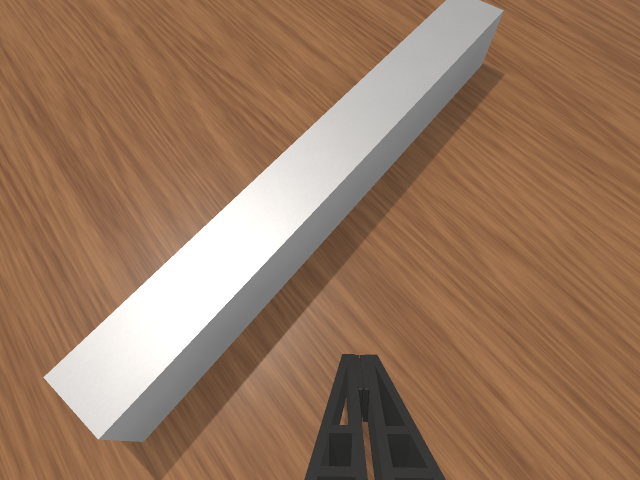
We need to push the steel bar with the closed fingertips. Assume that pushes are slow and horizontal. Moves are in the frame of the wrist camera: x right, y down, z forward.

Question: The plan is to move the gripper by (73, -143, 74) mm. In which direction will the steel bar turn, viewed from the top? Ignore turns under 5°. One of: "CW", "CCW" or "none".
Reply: none
